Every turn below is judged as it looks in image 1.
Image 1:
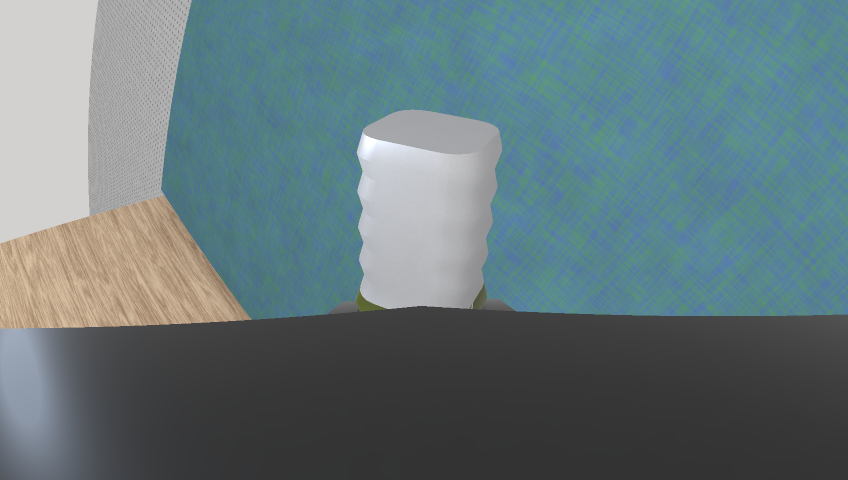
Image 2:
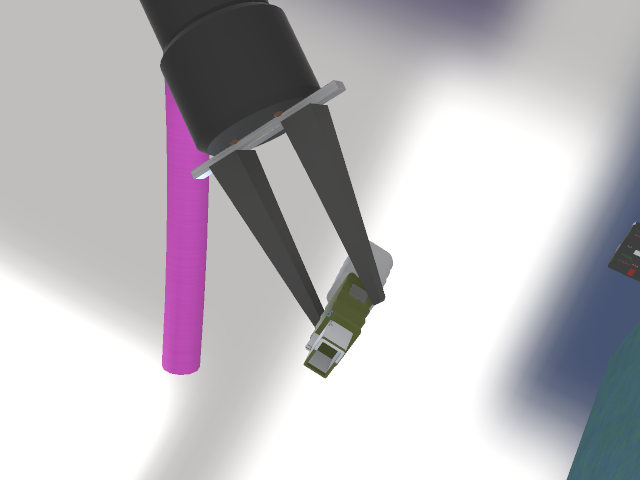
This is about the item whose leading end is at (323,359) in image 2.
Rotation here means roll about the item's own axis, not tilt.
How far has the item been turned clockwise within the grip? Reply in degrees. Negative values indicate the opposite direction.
26
